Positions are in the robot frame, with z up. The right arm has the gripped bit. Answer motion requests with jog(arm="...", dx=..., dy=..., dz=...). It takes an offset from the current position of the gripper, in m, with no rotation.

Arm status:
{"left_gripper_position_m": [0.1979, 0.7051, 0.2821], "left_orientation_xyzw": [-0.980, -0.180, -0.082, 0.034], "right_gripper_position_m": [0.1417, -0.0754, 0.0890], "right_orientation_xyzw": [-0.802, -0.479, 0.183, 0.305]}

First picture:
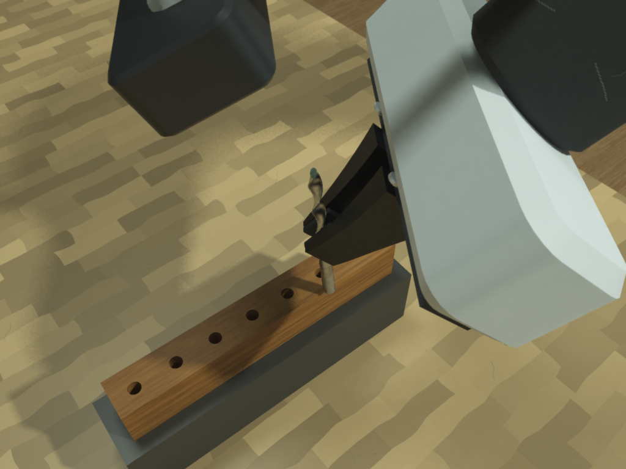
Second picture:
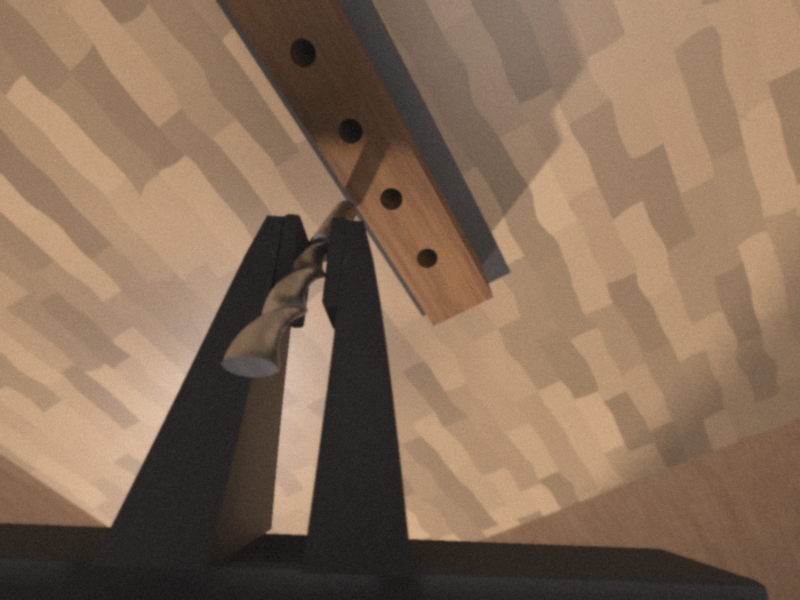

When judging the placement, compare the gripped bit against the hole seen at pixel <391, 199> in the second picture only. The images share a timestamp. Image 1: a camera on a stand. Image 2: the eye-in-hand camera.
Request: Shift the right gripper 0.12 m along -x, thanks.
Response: jog(arm="right", dx=-0.1200, dy=0.0000, dz=0.0000)
